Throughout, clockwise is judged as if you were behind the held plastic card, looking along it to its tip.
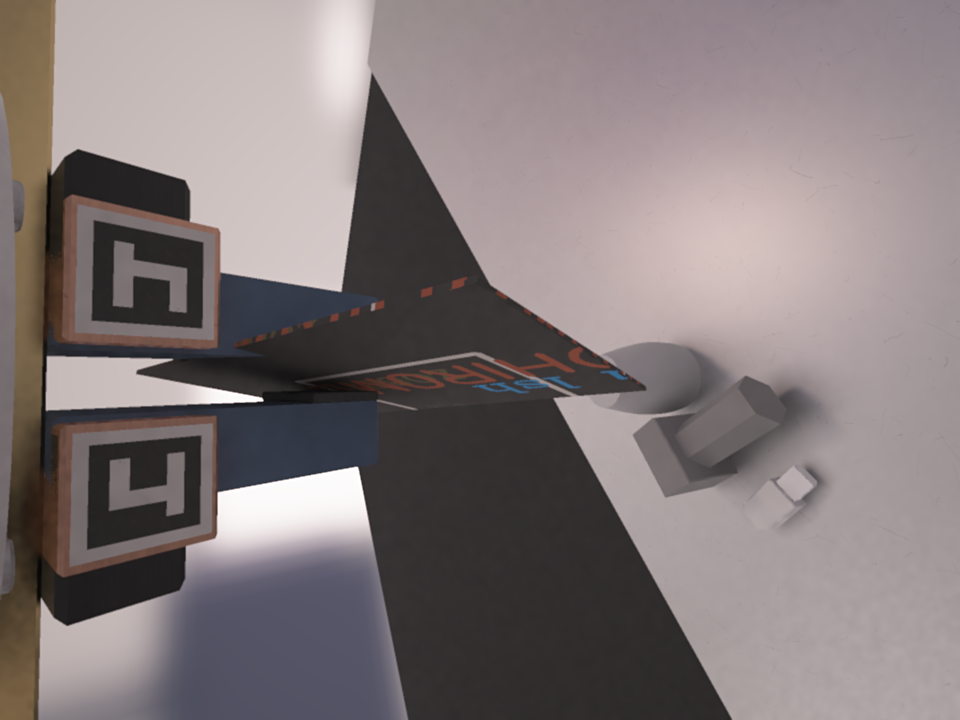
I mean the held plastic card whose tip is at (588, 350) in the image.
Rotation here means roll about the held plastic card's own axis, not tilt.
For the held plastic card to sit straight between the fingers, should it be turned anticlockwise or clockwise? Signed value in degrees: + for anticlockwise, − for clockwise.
-12.6
